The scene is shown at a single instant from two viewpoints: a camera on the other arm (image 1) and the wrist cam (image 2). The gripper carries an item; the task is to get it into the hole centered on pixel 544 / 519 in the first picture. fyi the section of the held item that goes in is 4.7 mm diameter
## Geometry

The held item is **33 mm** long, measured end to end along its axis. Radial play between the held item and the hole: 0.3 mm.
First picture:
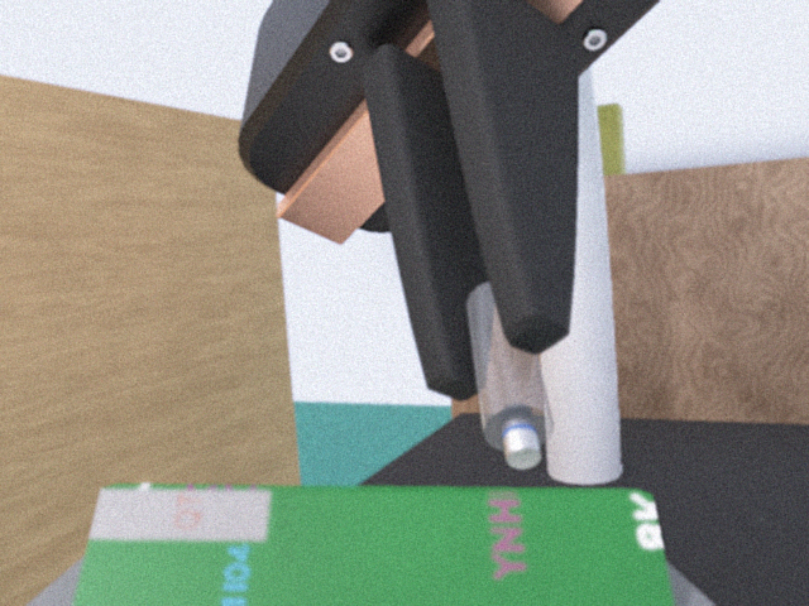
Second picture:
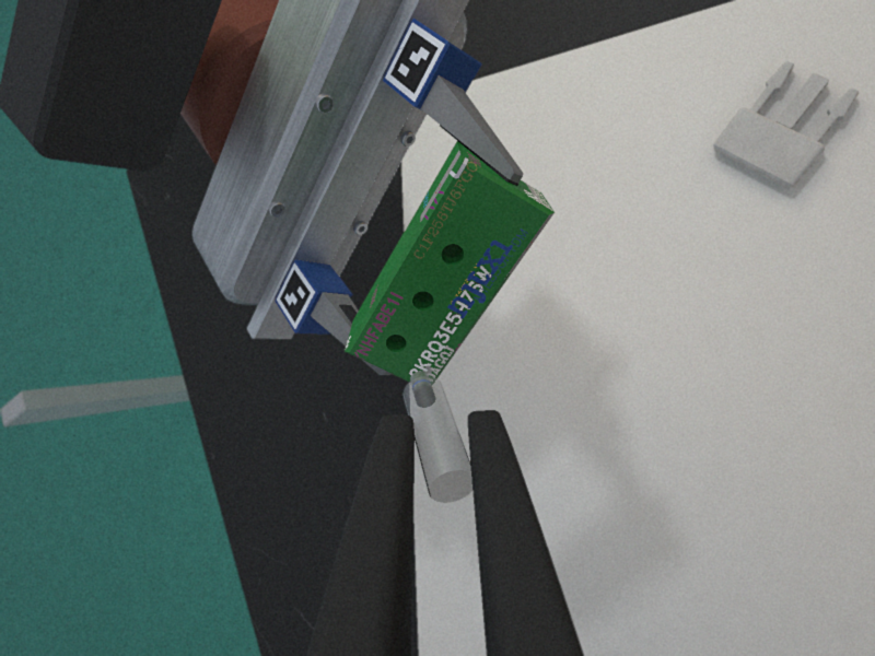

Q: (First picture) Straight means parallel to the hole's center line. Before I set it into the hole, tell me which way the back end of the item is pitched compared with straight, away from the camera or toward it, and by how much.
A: Away from the camera by 14°

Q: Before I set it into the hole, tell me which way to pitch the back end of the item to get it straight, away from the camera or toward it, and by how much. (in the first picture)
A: Toward the camera by 14°

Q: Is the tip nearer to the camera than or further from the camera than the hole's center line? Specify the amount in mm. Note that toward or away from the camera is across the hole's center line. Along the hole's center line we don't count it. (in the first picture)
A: 6.8 mm further

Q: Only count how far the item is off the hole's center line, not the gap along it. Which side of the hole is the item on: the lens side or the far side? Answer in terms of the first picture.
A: the far side

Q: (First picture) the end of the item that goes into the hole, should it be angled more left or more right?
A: left

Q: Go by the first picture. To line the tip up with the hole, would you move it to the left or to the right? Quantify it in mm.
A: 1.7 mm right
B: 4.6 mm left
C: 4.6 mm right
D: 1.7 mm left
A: A

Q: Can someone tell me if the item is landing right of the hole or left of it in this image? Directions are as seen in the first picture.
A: It's landing left of it.
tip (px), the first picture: [523, 458]
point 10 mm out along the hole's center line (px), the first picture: [535, 442]
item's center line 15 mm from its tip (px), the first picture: [509, 379]
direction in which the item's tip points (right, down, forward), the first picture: [0.02, 0.64, -0.77]
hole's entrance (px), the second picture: [396, 343]
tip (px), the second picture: [419, 378]
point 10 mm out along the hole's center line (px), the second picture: [393, 364]
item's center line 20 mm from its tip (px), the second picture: [437, 437]
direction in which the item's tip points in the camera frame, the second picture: [-0.23, -0.57, 0.79]
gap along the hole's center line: 11.1 mm
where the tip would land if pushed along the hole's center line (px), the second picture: [419, 354]
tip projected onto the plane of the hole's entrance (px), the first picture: [532, 539]
